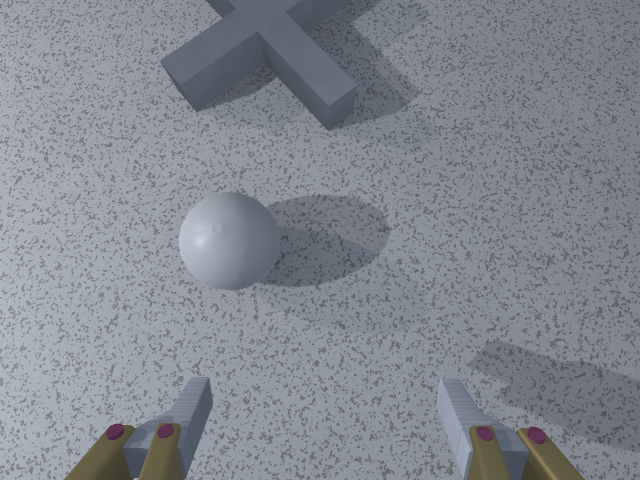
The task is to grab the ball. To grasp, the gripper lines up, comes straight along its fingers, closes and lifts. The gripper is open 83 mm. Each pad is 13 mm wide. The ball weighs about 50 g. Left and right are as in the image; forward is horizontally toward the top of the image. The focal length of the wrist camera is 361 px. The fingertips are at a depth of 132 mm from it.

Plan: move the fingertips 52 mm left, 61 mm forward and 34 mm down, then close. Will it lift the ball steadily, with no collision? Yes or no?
No
